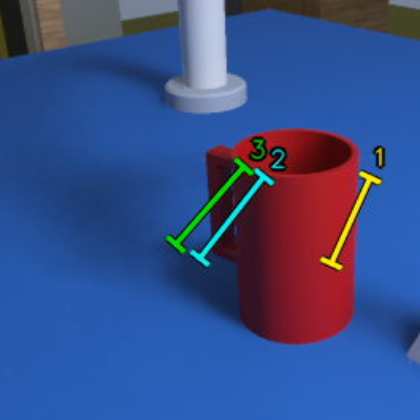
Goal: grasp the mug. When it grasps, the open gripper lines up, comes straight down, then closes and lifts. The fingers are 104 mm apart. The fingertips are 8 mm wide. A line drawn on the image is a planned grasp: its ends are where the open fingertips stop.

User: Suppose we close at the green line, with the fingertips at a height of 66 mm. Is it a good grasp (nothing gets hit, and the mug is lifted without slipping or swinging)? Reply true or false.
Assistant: true
